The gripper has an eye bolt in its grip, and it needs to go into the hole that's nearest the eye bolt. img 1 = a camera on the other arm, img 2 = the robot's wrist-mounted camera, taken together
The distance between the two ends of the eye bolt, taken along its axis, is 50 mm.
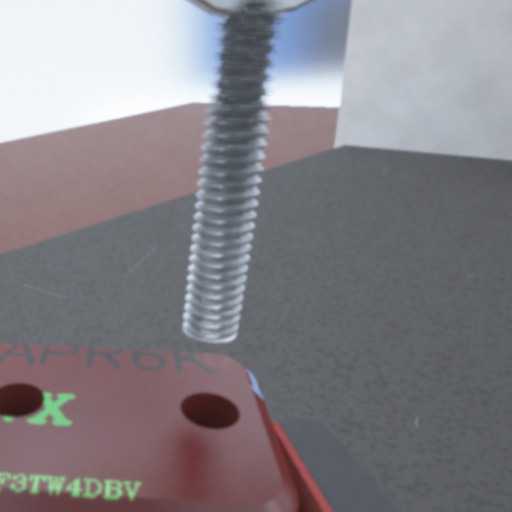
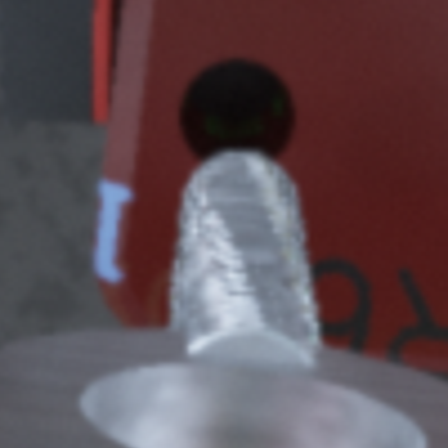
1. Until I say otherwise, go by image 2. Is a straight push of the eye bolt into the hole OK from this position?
No. Swing the eye bolt's rear end 2.5 degrees toward the top of the picture, pivoting on its tip. Shift the eye bolt 3.6 mm toward the top of the picture. Then guide it straight in.
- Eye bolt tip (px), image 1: (209, 332)
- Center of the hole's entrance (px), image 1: (209, 410)
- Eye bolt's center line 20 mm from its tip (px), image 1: (233, 142)
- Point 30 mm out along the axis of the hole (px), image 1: (252, 125)
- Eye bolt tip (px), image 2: (240, 206)
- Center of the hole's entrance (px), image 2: (237, 116)
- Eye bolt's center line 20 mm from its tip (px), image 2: (242, 308)
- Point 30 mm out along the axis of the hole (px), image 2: (245, 207)
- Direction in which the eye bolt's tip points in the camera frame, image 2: [0.02, -0.01, 1.00]
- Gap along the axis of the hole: 7.8 mm
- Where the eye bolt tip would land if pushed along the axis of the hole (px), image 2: (238, 183)
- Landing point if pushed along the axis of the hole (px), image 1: (201, 390)
